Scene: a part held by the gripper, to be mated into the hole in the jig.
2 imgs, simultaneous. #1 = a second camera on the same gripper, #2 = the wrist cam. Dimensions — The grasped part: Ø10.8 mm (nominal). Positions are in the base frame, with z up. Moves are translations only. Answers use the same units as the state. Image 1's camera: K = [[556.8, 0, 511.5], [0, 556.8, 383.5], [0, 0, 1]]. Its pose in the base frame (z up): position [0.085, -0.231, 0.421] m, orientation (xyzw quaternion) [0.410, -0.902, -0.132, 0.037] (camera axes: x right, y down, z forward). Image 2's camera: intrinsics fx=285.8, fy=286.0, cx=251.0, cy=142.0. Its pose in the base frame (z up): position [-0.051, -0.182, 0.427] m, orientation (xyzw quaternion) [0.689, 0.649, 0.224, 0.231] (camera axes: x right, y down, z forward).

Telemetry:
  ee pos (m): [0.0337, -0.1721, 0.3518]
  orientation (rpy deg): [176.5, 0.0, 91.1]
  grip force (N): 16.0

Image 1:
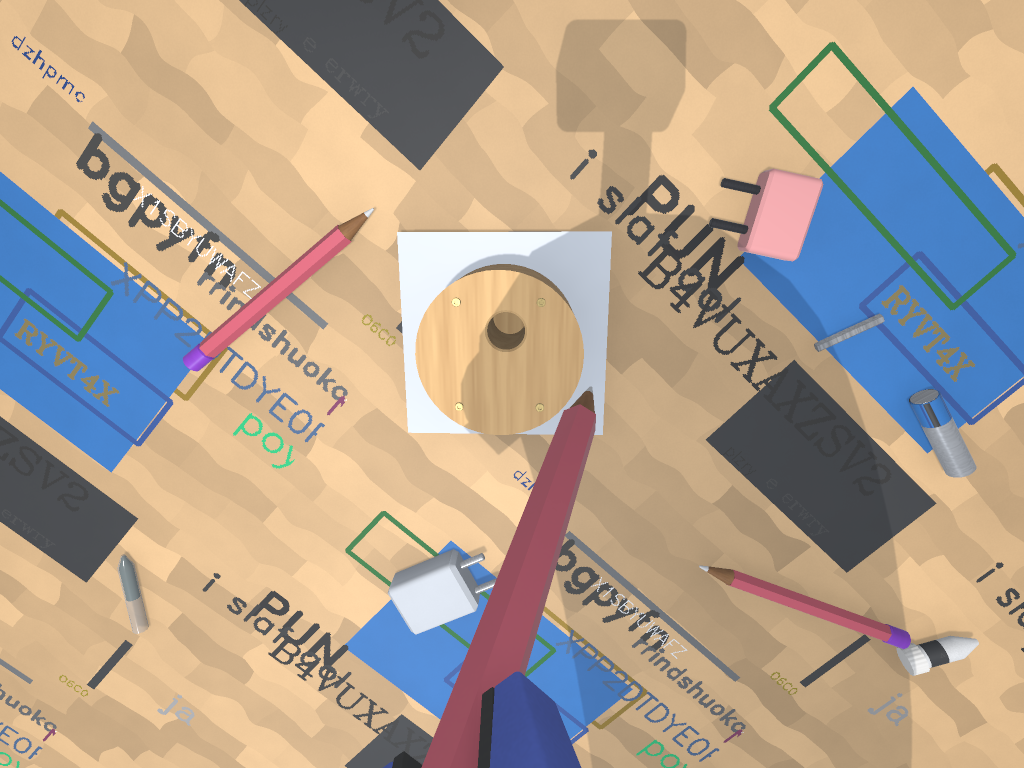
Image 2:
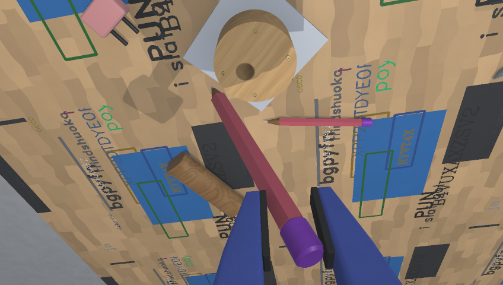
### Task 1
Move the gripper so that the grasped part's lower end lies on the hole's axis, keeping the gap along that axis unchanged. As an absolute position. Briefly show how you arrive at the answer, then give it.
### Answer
Now at [0.0337, -0.1721, 0.3518]
Move by [0.0239, 0.0202, 0.0000]
x: 0.0337 + 0.0239 = 0.0576
y: -0.1721 + 0.0202 = -0.1519
z: 0.3518 + 0.0000 = 0.3518
Answer: [0.0576, -0.1519, 0.3518]

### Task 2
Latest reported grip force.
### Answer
16.0 N
